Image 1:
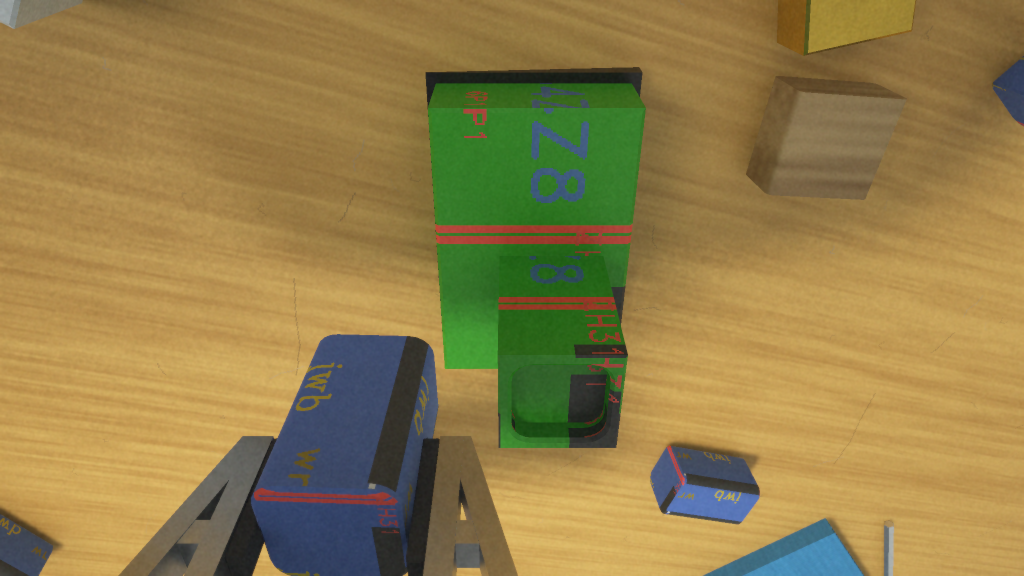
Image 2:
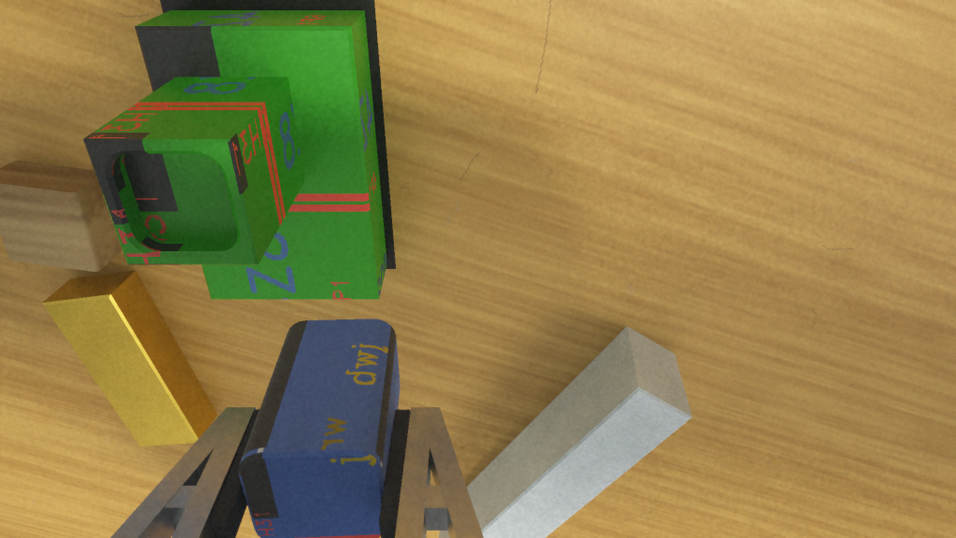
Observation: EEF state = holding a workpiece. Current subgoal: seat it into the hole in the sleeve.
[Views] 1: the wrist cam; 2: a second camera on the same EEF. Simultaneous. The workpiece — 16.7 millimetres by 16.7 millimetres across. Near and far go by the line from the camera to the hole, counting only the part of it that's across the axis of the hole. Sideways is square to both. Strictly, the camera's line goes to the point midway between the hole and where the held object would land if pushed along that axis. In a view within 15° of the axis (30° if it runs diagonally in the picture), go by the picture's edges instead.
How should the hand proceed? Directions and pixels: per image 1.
Swing the workpiece's rear end 2° right, pivoting on its tip. Shift the workpiece 29.5 mm right and 17.8 mm away from the camera. Then push it straight in.
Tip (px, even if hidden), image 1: (380, 377)
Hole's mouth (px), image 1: (560, 405)
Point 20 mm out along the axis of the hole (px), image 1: (568, 491)
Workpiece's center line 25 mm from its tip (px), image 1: (337, 522)
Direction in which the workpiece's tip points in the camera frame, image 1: [0.04, -0.57, 0.82]
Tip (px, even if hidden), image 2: (345, 361)
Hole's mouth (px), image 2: (175, 206)
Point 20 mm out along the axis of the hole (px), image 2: (115, 272)
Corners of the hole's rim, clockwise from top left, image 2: (102, 155), (217, 155), (240, 253), (136, 253)
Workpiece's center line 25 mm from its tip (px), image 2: (318, 488)
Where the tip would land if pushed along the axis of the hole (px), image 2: (360, 304)
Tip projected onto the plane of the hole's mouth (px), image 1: (395, 317)
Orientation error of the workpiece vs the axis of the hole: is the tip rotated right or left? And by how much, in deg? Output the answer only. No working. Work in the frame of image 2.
Left, 1°
